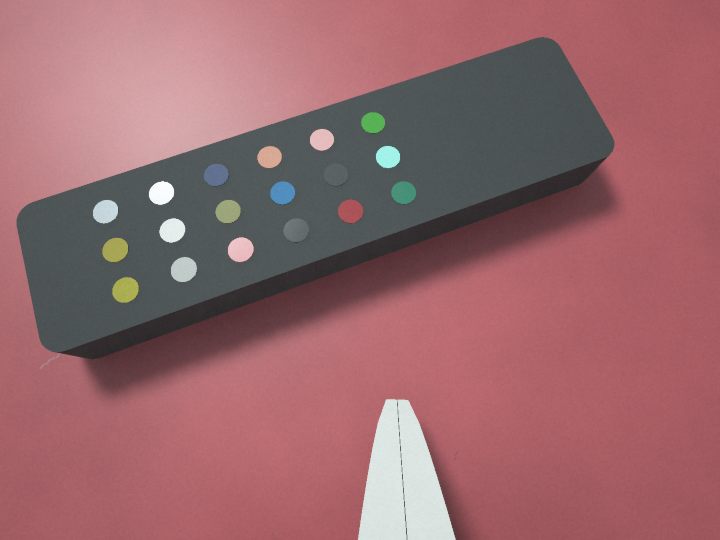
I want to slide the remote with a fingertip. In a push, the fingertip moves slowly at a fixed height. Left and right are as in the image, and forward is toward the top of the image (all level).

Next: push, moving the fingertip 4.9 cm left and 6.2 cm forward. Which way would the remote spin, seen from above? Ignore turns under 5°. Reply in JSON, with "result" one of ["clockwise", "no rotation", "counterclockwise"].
{"result": "clockwise"}
